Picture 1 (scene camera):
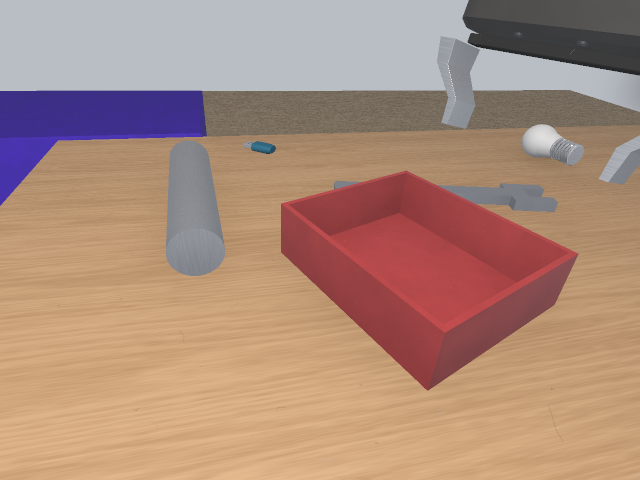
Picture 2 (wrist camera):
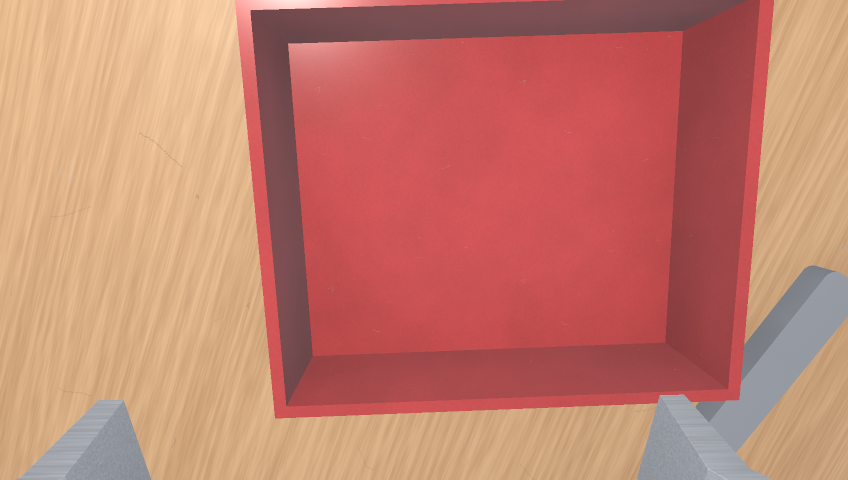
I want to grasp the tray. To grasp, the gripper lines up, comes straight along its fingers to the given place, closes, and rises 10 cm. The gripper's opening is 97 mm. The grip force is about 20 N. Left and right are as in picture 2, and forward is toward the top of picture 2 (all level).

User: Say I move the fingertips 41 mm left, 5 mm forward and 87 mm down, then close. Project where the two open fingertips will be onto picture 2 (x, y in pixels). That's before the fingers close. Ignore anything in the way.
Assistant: (162, 291) and (427, 289)

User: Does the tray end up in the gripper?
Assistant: Yes
